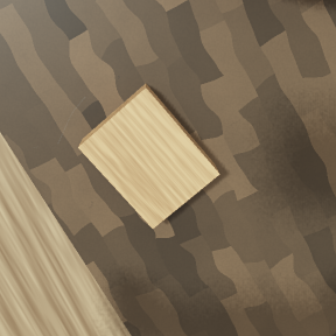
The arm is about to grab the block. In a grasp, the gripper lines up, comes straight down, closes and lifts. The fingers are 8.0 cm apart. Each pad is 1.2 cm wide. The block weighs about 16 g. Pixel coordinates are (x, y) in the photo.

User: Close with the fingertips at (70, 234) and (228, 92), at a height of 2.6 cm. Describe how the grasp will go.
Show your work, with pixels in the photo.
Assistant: Way in: clear.
Between the pads: nothing. They close 0.8 cm short of it.
Answer: The fingers miss it, and close on air.
